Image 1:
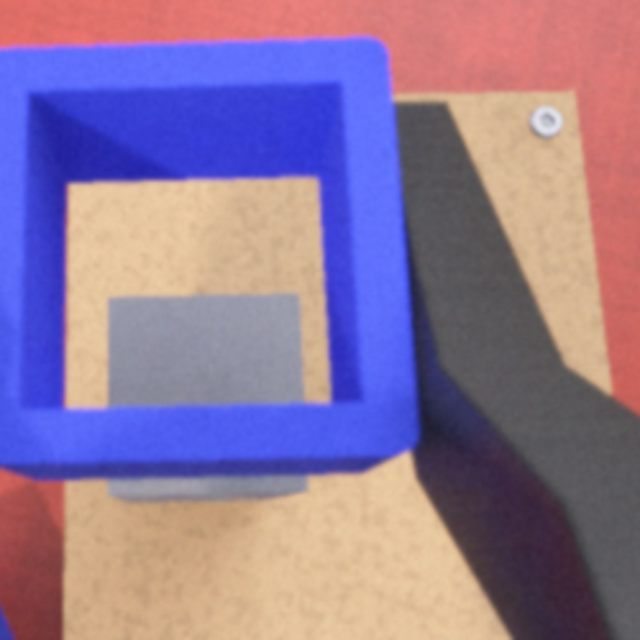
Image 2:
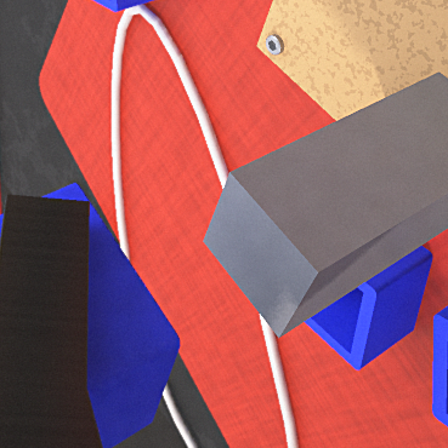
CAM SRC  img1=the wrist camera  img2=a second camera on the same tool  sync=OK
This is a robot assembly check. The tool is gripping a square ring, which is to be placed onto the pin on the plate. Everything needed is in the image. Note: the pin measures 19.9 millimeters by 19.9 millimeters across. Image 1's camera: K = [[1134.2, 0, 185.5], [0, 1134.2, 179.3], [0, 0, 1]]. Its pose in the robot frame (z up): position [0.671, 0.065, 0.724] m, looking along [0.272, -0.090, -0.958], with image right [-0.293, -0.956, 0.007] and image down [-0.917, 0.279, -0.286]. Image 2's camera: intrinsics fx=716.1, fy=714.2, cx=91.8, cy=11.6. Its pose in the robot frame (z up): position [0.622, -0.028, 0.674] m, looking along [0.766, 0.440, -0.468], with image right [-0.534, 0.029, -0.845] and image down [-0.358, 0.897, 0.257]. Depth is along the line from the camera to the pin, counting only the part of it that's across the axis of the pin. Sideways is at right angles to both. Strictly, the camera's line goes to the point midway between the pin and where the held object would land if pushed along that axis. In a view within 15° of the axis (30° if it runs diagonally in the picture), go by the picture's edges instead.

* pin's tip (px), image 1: (206, 391)
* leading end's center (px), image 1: (195, 304)
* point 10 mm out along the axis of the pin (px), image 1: (208, 380)
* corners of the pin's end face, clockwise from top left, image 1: (107, 296), (299, 293), (309, 491), (107, 495)
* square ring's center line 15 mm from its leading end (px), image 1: (189, 260)
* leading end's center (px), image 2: (114, 301)
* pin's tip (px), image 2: (254, 255)
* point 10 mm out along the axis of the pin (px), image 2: (206, 282)
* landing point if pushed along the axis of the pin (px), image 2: (233, 237)
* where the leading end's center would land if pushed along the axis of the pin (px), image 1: (191, 346)
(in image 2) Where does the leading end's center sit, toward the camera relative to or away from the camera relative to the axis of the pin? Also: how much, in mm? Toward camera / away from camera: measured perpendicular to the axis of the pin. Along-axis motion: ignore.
2.9 mm away
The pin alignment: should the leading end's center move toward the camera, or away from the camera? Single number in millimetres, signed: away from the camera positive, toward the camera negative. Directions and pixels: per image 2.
-2.9
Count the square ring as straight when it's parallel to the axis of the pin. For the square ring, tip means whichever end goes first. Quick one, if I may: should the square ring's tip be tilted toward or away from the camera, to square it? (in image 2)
Away
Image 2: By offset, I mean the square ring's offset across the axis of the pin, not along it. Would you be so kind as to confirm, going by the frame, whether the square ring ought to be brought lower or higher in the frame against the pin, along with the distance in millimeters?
Lower, 3.9 mm
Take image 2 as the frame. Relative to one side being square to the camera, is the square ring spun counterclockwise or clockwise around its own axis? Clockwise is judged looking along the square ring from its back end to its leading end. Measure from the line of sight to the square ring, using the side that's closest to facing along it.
counterclockwise
